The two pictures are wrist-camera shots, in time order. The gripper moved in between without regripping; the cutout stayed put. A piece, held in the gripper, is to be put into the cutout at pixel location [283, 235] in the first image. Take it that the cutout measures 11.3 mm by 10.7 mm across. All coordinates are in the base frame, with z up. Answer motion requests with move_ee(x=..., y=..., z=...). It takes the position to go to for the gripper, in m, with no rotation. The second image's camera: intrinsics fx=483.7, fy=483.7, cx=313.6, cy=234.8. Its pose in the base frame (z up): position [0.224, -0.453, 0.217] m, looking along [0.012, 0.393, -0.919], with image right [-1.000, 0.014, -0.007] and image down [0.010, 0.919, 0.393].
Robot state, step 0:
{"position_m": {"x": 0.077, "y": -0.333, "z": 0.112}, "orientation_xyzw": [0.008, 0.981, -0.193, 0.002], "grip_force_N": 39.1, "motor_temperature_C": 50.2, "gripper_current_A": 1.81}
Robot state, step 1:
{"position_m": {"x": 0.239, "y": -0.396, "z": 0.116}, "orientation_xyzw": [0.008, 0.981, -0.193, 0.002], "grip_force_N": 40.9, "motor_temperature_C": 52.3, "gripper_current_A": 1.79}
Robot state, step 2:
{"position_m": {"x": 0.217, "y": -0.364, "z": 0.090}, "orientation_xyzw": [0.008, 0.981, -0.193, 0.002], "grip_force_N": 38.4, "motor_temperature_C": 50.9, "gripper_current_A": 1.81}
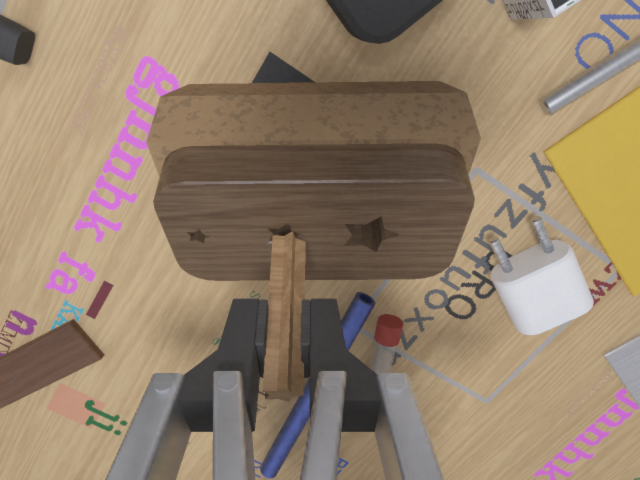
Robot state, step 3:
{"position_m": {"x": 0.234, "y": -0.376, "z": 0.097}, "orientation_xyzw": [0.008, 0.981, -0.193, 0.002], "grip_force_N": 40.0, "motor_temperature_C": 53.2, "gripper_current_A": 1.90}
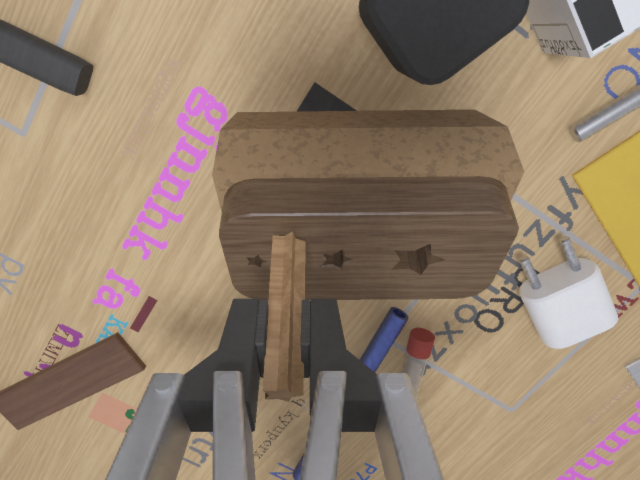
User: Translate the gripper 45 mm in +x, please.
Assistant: move_ee(x=0.279, y=-0.376, z=0.097)
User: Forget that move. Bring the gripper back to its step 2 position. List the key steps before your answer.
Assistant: Now at {"x": 0.234, "y": -0.376, "z": 0.097}
Move by {"x": -0.017, "y": 0.012, "z": -0.007}
x: 0.234 - 0.017 = 0.217
y: -0.376 + 0.012 = -0.364
z: 0.097 - 0.007 = 0.090
So: move_ee(x=0.217, y=-0.364, z=0.090)
